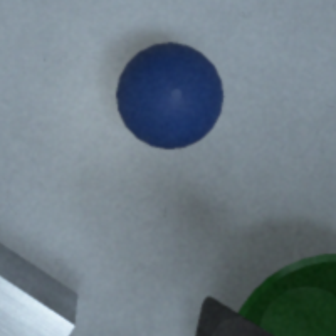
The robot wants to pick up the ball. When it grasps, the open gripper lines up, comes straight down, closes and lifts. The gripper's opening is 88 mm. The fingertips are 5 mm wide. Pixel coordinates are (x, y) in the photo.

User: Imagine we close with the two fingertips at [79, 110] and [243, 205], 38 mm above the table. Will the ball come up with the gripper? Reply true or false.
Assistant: false
